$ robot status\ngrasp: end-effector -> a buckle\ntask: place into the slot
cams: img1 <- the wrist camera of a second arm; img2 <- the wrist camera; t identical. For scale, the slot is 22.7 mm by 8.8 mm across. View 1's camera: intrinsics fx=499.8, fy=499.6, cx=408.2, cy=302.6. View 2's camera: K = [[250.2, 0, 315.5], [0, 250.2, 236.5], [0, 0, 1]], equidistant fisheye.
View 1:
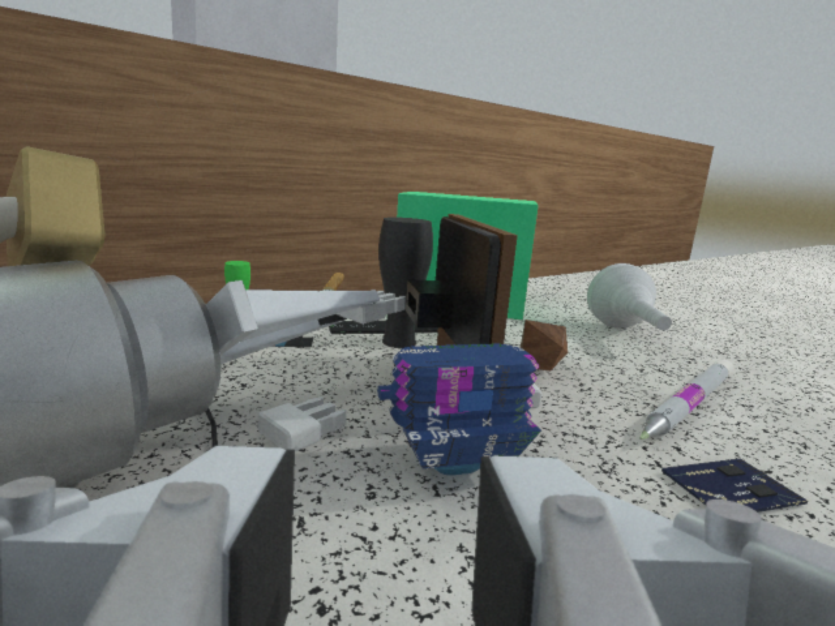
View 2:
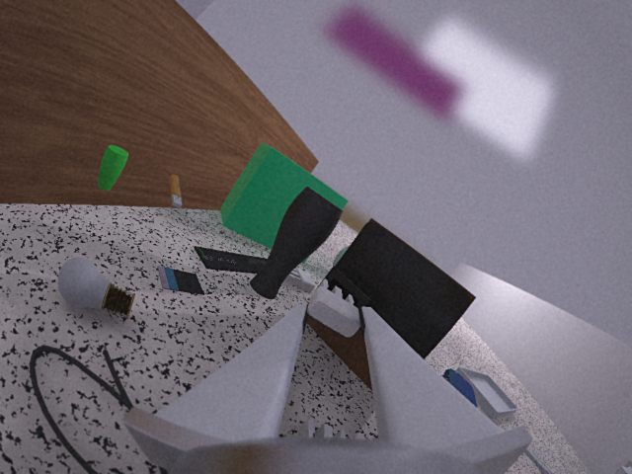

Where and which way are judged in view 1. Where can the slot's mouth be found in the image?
(411, 302)
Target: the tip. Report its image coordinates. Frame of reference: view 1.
(393, 300)
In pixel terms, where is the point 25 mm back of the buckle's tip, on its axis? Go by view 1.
(359, 307)
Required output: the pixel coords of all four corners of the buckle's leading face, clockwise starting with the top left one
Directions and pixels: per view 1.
(381, 290), (405, 296), (404, 310), (381, 303)
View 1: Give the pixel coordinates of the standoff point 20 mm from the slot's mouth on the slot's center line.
(377, 302)
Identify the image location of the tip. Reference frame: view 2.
(334, 292)
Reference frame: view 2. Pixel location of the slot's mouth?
(341, 294)
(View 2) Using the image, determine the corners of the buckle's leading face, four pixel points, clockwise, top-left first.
(324, 278), (352, 296), (344, 305), (317, 288)
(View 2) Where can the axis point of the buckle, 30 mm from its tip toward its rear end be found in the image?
(334, 316)
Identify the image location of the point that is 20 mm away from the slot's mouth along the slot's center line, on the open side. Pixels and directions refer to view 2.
(326, 294)
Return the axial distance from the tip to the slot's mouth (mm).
11 mm
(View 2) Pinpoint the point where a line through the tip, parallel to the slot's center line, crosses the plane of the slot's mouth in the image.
(343, 292)
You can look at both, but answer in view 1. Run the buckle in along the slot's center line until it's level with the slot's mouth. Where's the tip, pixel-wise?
(412, 300)
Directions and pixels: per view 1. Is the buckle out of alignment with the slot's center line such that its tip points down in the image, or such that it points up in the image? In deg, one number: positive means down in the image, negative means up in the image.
-10.0
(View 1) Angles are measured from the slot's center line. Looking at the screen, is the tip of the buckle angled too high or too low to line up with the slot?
Too high
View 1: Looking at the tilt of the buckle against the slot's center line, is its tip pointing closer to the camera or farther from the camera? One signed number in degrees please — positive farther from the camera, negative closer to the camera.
+33.6
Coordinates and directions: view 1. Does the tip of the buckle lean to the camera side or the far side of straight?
It leans to the far side, by 33.6°.
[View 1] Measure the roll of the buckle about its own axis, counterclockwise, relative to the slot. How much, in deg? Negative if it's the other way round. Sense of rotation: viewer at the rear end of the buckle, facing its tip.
+1.0
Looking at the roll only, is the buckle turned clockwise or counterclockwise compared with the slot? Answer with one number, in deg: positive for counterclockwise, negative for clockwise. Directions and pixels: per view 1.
+1.0
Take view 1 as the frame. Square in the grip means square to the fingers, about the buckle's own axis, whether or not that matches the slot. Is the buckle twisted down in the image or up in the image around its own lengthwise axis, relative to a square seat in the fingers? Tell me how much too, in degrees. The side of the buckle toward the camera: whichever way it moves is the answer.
Down, 31.7°
